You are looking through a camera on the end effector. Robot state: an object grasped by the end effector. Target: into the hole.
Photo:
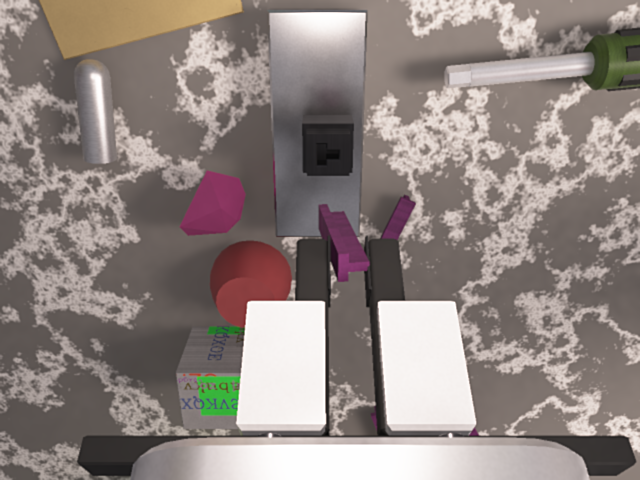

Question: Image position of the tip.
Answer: (331,215)

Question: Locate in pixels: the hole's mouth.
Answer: (328,155)

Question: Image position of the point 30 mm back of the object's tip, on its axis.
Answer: (350,259)

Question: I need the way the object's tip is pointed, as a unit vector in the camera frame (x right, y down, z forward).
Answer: [-0.15, -0.43, 0.89]

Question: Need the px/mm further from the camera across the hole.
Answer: 2.3

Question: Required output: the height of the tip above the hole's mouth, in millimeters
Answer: 62 mm

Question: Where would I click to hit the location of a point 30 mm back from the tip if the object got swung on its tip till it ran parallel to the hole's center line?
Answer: (333,259)

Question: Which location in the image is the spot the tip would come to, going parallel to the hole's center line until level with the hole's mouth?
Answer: (328,157)

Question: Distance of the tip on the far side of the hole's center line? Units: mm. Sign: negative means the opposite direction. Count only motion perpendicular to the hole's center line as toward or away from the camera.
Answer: 1

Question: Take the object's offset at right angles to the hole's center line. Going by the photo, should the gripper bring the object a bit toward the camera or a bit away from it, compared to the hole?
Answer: A bit toward the camera, 1 mm.
